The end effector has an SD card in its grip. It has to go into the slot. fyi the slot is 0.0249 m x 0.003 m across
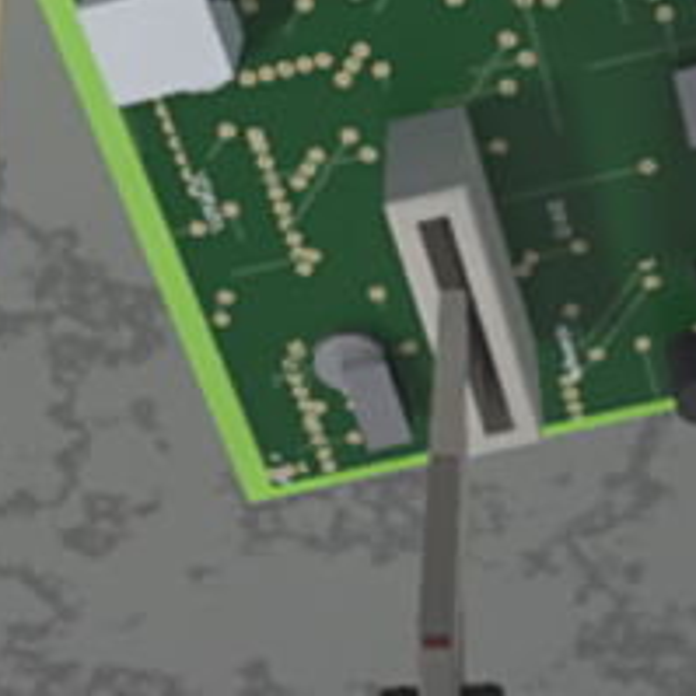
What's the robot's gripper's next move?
Swing the SD card's back end 3° right and 2° away from the camera, pivoting on its leading end. Turn it 14° counterclockwise, as seen from its back end. Shift the SD card 1 mm right and 3 mm away from the camera. Then slide it straight in.
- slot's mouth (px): [467, 329]
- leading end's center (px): [454, 414]
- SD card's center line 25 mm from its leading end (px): [443, 684]
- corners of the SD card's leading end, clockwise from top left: [439, 288], [466, 288], [468, 531], [443, 531]
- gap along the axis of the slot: 13 mm
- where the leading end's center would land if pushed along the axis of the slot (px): [451, 306]
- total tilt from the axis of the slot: 4°
